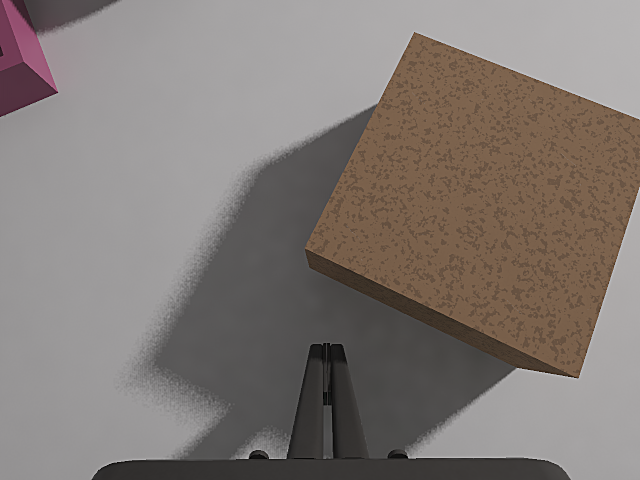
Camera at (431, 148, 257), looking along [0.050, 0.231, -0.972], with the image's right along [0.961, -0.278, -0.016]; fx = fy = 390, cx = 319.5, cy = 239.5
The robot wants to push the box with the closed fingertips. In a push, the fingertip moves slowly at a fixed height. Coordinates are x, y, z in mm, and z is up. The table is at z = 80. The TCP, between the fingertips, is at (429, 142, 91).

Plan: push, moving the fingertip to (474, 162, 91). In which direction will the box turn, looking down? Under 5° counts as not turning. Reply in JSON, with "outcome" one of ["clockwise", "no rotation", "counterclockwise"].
{"outcome": "no rotation"}
